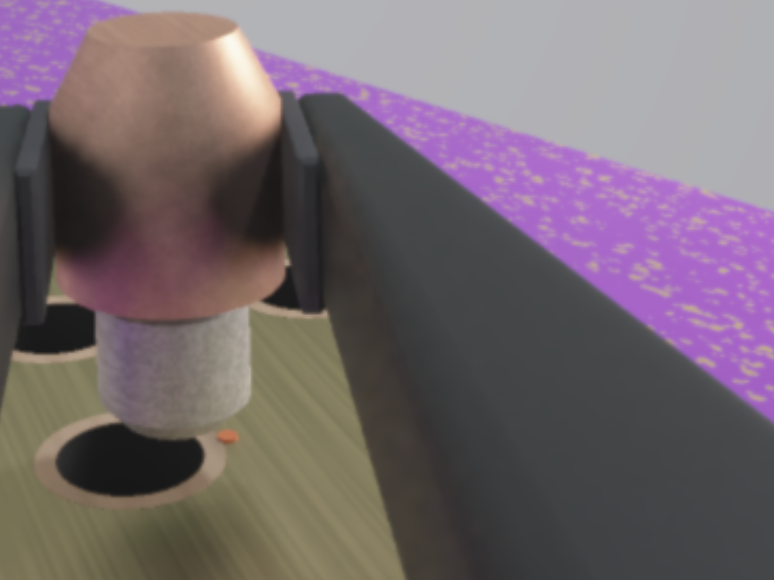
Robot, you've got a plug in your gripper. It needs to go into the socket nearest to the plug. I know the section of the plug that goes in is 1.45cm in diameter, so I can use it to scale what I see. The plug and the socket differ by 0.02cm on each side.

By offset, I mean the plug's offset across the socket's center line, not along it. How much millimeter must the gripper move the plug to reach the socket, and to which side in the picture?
4.5 mm to the left
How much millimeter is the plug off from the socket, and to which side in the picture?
4.5 mm to the right
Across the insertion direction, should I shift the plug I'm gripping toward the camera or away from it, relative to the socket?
I should shift it away from the camera.
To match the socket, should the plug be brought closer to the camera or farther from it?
Farther
